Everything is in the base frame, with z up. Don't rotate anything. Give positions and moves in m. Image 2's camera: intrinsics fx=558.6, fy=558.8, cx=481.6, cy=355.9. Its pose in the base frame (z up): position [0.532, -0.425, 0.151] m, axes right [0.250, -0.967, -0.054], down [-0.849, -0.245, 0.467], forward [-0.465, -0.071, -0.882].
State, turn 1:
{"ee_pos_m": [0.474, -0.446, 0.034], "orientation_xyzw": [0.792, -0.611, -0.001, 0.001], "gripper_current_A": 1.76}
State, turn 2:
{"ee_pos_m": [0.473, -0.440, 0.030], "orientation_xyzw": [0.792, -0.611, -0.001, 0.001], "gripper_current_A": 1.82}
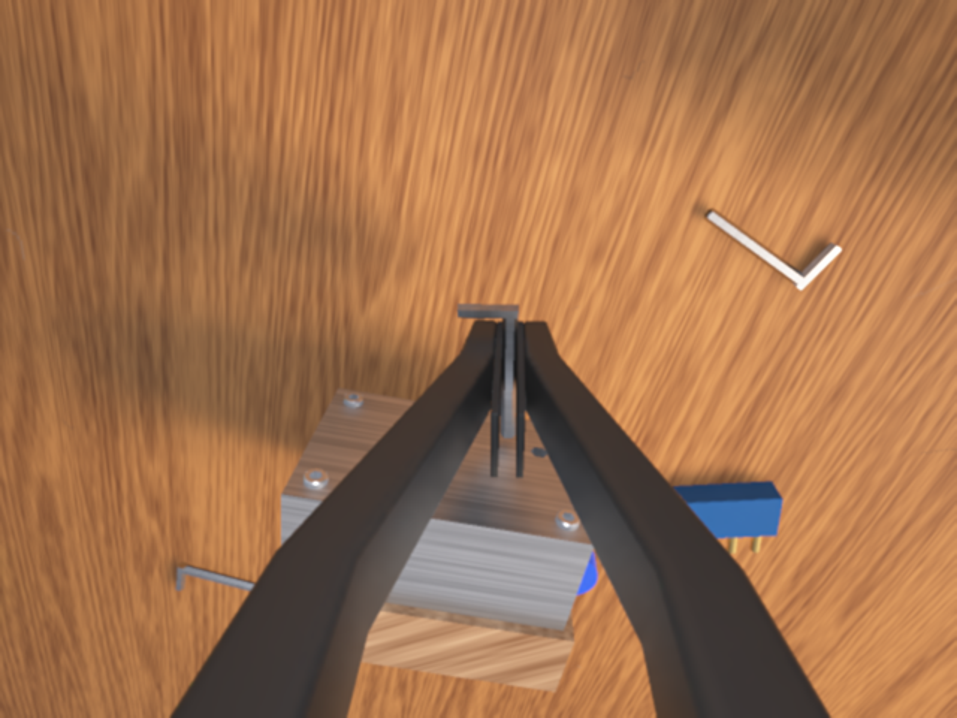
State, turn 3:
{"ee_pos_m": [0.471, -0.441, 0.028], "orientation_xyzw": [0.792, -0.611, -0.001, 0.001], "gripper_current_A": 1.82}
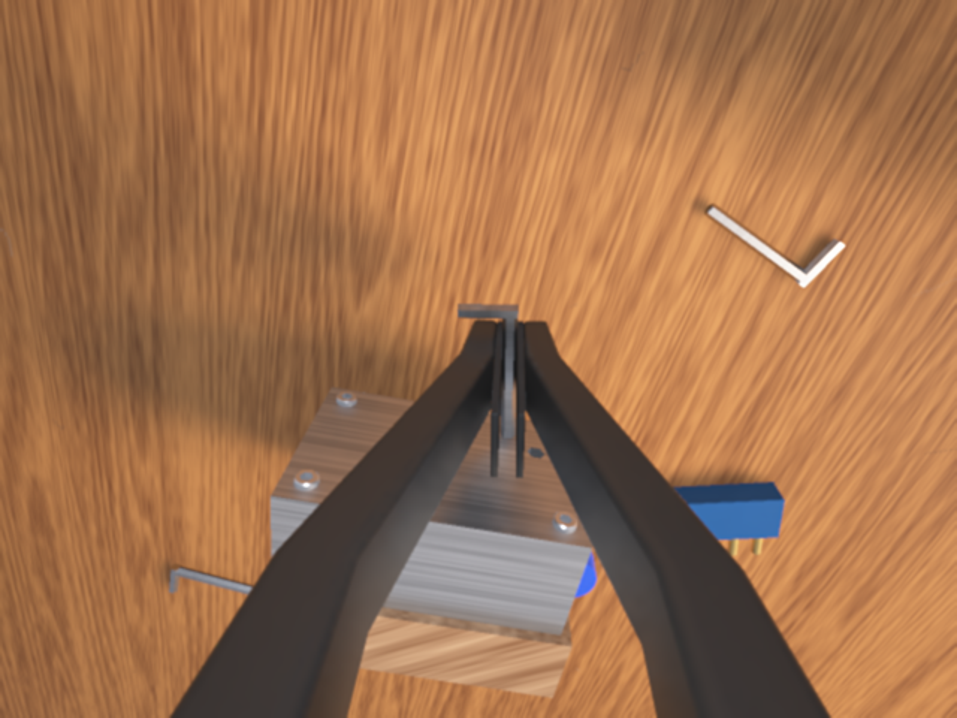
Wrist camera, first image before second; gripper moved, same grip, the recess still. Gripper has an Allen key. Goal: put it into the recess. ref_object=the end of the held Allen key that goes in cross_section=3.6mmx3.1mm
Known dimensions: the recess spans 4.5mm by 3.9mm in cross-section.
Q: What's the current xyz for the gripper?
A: [0.471, -0.441, 0.028]
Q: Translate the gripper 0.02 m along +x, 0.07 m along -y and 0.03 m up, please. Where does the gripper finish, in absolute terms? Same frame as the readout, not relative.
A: [0.491, -0.511, 0.058]
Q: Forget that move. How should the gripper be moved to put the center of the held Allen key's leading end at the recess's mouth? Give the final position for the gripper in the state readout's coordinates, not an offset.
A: [0.471, -0.448, 0.033]
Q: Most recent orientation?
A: [0.792, -0.611, -0.001, 0.001]
